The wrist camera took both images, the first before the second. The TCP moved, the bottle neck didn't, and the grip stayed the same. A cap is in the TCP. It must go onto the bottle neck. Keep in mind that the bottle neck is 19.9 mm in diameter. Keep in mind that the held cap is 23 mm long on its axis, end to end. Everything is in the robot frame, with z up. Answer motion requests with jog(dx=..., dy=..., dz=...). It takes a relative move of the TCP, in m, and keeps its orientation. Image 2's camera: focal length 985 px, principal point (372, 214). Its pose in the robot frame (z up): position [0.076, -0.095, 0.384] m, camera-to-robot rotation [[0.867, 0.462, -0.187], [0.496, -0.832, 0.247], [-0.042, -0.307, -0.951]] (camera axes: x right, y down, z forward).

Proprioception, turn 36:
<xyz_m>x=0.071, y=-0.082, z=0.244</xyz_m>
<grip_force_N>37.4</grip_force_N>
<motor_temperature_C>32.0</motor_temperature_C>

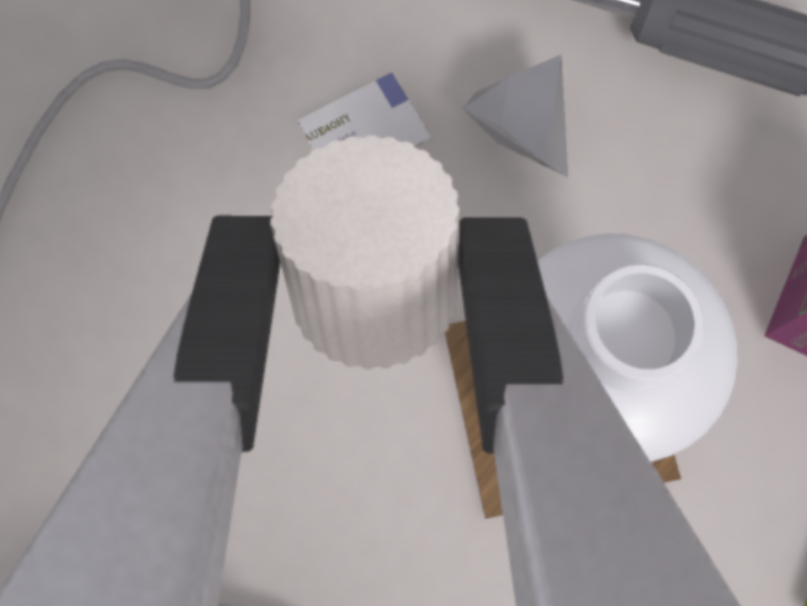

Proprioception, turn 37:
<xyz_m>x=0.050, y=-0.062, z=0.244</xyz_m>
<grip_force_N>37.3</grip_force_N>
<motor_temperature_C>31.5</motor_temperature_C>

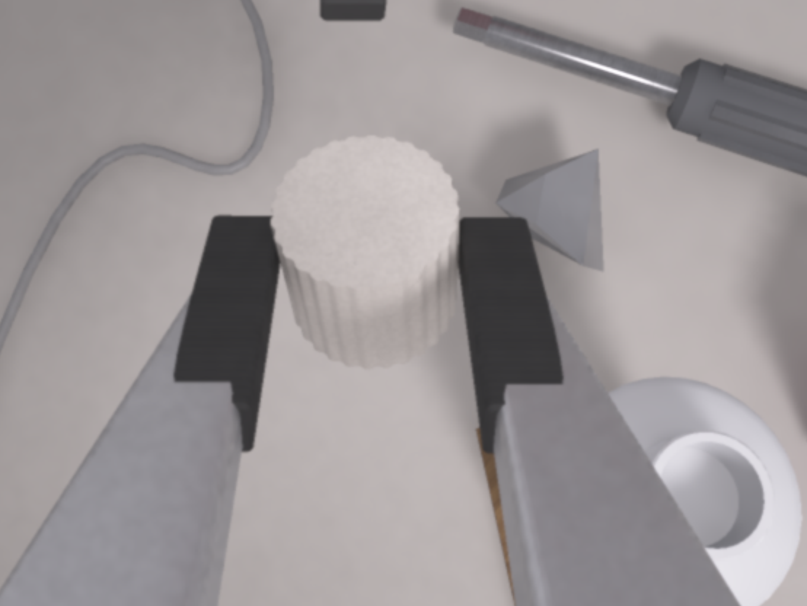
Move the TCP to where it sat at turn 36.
jog(dx=0.021, dy=-0.020, dz=0.000)
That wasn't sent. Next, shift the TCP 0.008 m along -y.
jog(dx=0.000, dy=-0.008, dz=0.000)
